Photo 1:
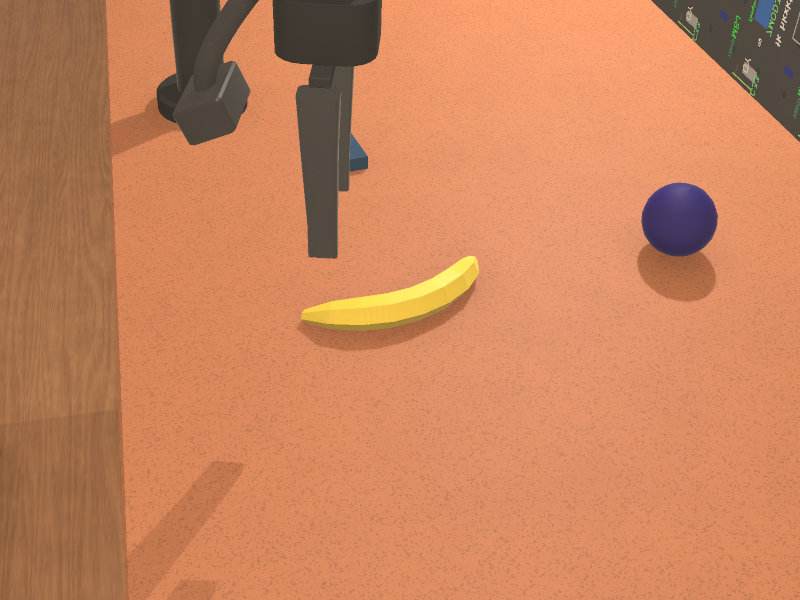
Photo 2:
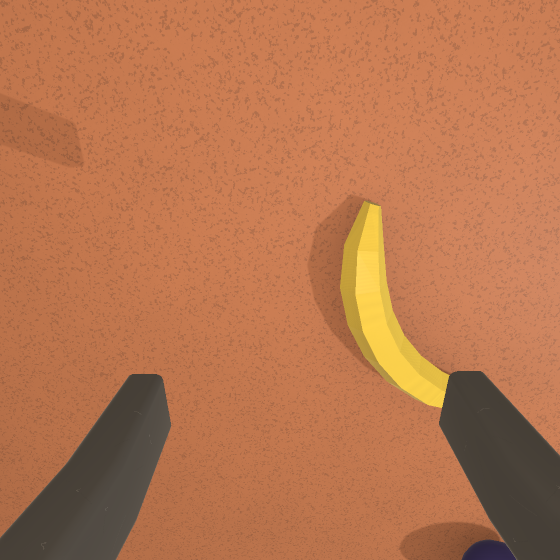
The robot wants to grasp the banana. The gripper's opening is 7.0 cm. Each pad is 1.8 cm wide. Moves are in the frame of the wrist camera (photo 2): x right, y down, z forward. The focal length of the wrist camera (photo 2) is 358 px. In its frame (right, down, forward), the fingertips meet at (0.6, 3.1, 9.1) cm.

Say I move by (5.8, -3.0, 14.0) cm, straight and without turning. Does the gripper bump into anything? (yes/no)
yes

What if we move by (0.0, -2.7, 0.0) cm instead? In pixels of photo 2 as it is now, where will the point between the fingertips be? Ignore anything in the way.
(305, 294)

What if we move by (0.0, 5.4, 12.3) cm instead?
(290, 421)

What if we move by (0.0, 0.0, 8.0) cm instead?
(293, 344)
